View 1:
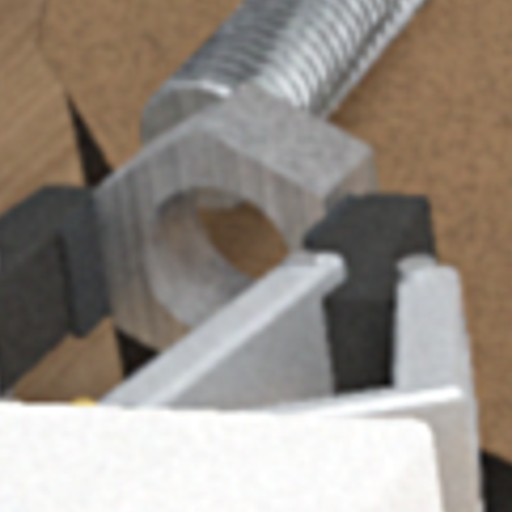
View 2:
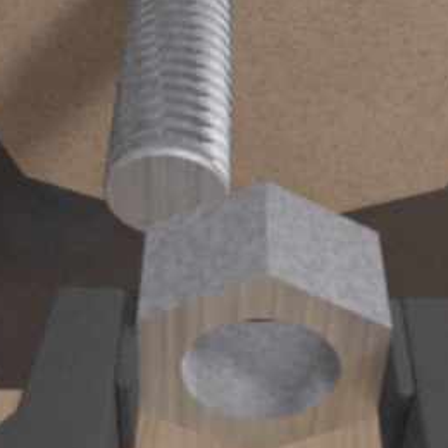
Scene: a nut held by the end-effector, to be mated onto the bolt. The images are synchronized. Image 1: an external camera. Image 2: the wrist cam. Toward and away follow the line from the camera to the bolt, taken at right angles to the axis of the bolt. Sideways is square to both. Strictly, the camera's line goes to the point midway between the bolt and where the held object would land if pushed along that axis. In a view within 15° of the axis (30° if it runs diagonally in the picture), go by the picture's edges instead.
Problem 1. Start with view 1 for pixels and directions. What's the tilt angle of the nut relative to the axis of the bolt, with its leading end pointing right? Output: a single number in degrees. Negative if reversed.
3
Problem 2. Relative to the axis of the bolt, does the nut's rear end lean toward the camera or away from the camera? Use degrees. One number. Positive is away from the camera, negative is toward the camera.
-3
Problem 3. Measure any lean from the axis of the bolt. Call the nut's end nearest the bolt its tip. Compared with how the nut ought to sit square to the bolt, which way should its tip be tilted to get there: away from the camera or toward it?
Toward it
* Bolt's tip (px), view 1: [204, 147]
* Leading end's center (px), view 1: [270, 211]
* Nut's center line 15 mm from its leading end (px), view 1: [223, 256]
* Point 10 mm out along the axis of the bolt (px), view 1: [173, 181]
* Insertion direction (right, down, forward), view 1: [0.29, -0.37, 0.88]
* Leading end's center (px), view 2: [259, 274]
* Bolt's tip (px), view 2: [166, 196]
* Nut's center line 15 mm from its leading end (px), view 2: [260, 359]
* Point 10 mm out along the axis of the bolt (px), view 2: [162, 248]
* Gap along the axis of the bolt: 11.5 mm
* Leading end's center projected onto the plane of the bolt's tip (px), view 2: [258, 213]
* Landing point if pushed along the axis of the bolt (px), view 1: [304, 171]
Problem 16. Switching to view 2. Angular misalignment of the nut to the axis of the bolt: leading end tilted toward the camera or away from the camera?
Away
